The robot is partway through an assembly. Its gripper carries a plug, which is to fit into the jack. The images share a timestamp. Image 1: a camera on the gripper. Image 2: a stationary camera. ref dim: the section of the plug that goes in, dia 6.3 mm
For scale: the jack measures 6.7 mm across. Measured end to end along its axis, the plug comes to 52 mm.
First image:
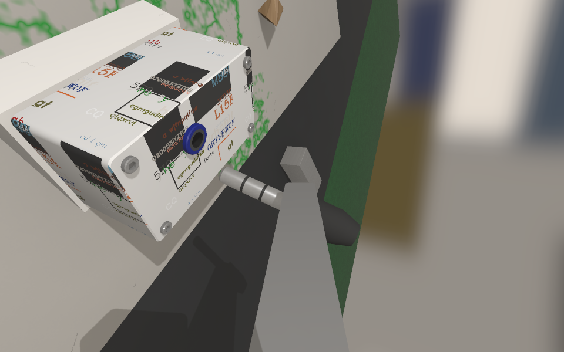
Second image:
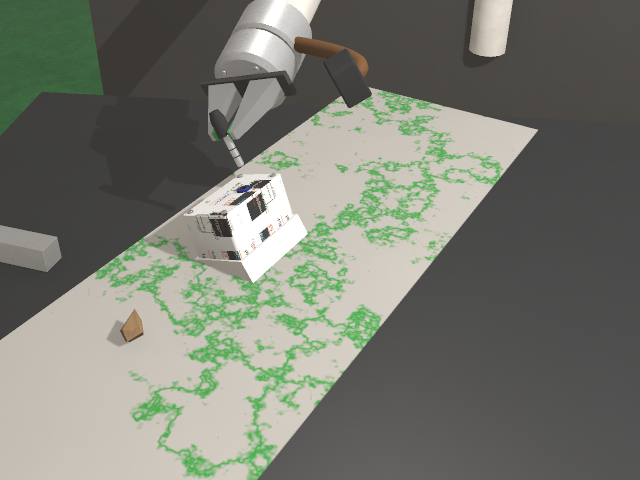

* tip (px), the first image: (221, 173)
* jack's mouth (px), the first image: (197, 140)
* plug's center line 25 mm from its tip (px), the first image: (283, 202)
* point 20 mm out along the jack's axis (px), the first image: (241, 156)
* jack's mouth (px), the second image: (243, 187)
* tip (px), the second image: (241, 166)
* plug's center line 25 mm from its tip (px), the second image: (228, 140)
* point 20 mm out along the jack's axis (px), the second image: (236, 166)
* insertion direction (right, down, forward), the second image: [0.26, 0.87, 0.41]
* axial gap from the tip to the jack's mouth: 16.8 mm
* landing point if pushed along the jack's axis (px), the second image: (247, 183)
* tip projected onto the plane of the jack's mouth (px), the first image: (184, 158)
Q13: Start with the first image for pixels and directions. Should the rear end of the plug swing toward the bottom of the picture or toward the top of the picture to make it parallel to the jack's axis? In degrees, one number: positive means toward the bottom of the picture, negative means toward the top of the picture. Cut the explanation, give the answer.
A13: -3
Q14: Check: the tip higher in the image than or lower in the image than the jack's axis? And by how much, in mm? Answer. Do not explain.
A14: lower, 8.4 mm
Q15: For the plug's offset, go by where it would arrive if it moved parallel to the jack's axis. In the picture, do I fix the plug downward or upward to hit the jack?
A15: Fix it upward in the picture.
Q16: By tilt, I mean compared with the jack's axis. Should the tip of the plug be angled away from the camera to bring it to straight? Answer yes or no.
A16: yes
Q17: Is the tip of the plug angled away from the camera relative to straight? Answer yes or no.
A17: no
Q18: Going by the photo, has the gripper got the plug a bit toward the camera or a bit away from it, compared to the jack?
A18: A bit toward the camera, 3.5 mm.
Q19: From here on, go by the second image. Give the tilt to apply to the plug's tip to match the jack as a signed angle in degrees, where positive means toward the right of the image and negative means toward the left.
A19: -9°
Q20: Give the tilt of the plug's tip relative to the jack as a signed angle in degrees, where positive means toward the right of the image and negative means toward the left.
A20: +9°
